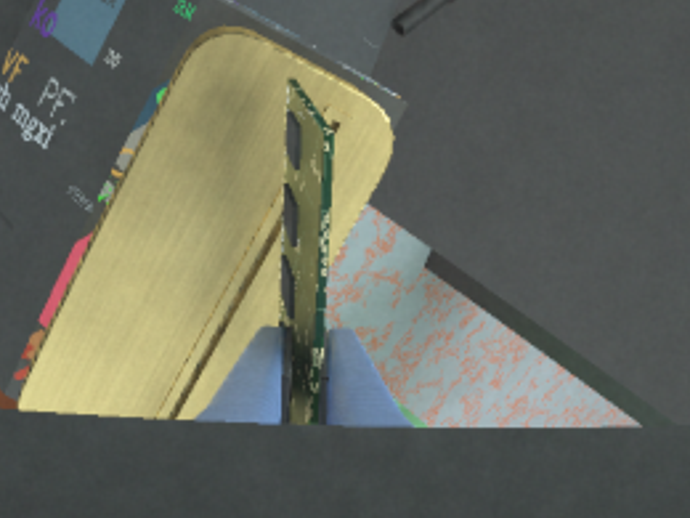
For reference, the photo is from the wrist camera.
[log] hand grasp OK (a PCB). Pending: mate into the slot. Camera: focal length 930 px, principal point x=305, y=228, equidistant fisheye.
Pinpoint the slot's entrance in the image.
x=237, y=300
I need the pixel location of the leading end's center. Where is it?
x=282, y=300
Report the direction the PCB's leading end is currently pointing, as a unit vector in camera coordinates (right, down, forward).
[-0.13, -0.32, 0.94]
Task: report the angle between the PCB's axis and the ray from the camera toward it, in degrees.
24°
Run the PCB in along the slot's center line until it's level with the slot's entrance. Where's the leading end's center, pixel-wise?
x=275, y=271
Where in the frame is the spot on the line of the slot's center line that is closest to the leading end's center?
x=240, y=331
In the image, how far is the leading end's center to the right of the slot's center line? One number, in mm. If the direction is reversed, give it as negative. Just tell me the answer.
10
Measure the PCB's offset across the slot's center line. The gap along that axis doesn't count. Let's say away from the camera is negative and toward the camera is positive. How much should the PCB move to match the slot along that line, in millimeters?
-5 mm
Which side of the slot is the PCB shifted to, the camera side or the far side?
The camera side, 5 mm.
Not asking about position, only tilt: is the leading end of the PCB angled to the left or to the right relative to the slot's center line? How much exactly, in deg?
left, 1°
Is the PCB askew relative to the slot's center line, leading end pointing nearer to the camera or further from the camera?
nearer
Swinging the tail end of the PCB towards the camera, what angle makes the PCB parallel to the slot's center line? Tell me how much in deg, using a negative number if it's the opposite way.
3
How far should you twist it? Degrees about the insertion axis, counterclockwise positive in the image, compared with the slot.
-27
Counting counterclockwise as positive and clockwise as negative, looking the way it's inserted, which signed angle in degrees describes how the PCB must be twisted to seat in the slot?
-27°
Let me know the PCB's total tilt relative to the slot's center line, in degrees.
3°
